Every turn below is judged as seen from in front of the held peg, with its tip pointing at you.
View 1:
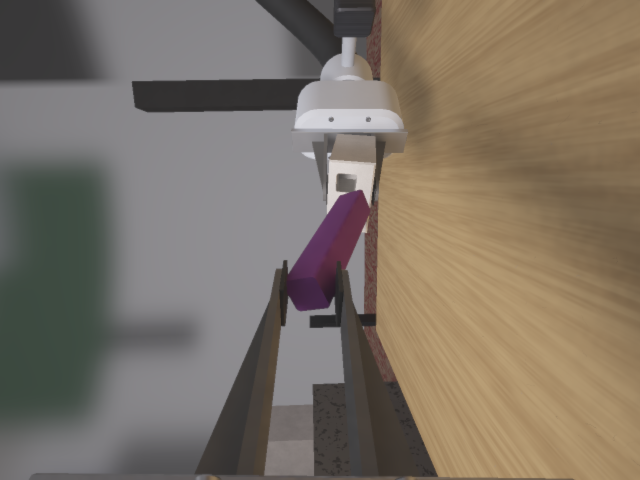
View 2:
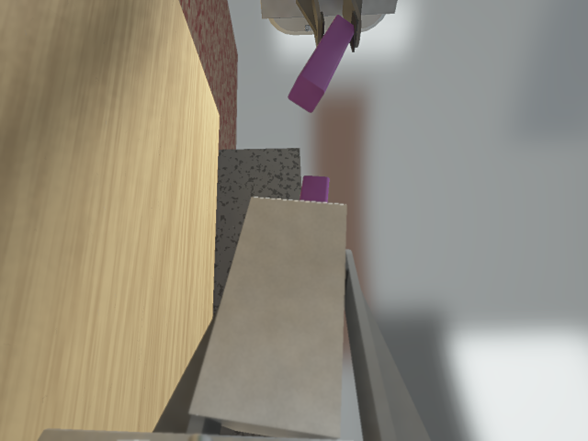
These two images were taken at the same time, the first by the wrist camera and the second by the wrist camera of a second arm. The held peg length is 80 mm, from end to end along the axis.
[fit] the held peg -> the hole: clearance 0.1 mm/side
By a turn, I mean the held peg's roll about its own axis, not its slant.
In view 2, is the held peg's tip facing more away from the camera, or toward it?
toward
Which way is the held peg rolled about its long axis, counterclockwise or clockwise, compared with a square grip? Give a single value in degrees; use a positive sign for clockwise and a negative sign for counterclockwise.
27
